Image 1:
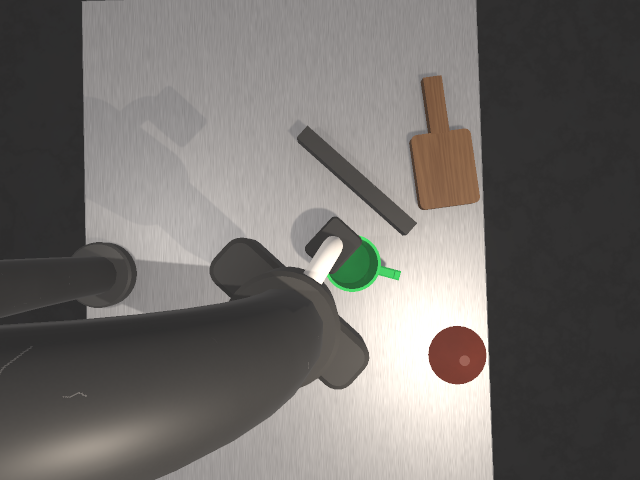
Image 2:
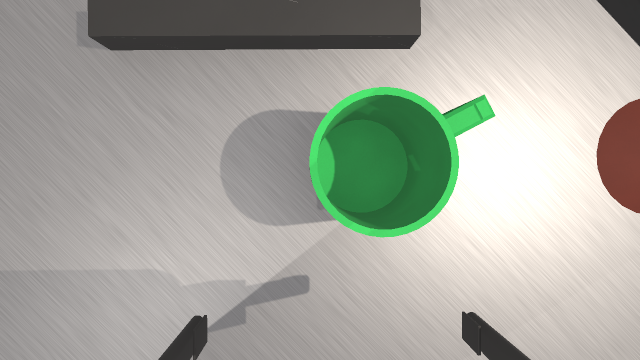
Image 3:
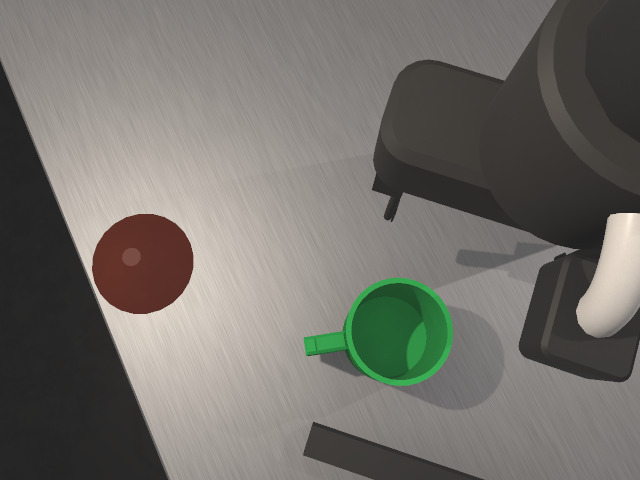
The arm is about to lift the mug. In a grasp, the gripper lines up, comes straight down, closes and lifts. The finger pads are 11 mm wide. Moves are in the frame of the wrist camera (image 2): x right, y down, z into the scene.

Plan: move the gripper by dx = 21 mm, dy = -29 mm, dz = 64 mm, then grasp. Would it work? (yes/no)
no
